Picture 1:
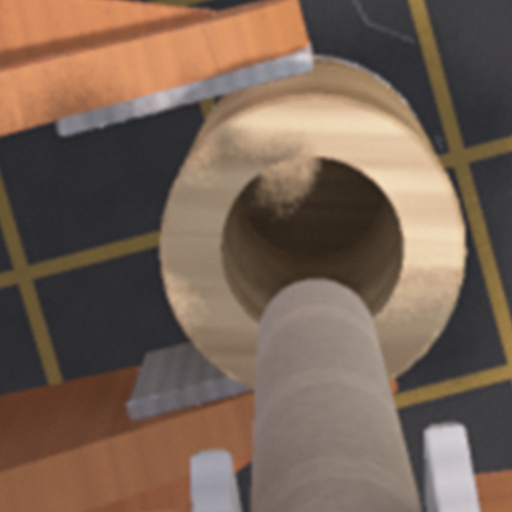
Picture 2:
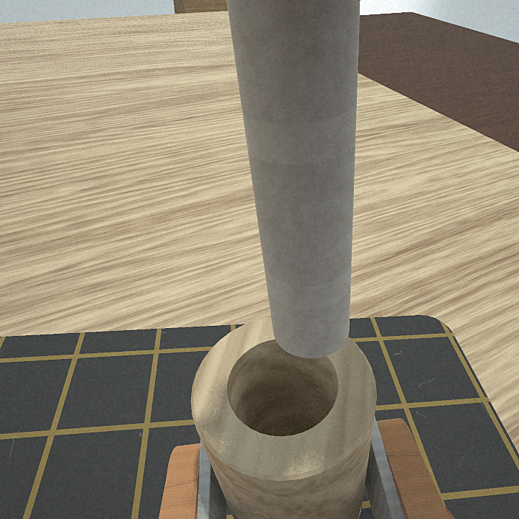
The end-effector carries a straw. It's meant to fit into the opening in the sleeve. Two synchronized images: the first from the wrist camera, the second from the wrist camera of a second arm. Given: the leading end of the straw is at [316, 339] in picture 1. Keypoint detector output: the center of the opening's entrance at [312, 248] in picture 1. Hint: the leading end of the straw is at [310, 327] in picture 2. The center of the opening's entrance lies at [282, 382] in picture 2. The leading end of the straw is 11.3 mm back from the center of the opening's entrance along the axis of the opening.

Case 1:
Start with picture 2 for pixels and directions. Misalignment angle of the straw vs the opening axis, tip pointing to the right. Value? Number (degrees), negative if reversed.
0

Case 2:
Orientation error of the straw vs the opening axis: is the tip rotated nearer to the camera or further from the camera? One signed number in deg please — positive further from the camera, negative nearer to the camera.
-1

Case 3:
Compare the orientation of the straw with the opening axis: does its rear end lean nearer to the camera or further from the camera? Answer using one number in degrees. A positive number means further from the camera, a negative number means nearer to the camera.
1

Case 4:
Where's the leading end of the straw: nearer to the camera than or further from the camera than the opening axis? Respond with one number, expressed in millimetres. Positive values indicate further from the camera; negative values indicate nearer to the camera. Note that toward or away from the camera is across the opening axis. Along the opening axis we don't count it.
-0.5

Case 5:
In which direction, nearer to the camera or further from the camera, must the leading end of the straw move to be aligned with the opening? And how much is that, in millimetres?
further, 0.5 mm

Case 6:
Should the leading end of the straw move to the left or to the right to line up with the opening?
left

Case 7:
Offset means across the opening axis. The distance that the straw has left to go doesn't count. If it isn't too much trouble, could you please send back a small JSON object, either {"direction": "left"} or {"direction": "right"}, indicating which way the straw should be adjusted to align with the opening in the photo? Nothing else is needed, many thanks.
{"direction": "left"}
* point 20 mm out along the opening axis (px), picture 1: [313, 314]
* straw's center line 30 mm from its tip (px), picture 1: [332, 492]
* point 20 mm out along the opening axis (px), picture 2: [268, 270]
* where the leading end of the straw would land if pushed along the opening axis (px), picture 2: [313, 383]
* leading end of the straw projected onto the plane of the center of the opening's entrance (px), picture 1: [315, 300]
